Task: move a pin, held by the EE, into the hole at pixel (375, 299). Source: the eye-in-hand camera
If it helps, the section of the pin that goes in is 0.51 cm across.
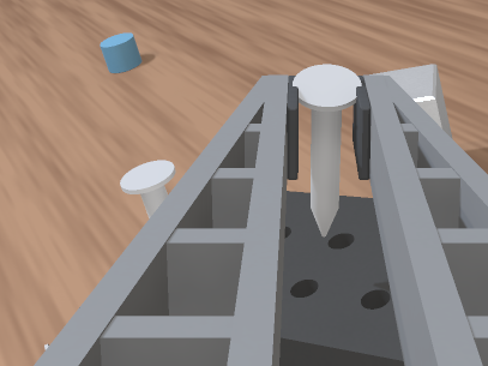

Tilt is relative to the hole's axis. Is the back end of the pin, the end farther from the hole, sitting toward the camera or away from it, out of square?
Toward the camera
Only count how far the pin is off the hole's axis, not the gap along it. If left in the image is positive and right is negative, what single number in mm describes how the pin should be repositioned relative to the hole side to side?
-6 mm
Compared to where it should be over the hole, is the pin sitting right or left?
left
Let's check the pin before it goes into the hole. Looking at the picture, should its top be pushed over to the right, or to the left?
Left
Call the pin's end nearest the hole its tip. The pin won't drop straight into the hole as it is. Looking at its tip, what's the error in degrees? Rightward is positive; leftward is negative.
-12°
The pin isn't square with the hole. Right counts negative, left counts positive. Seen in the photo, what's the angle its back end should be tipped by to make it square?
12°
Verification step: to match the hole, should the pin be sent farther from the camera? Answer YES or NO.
NO
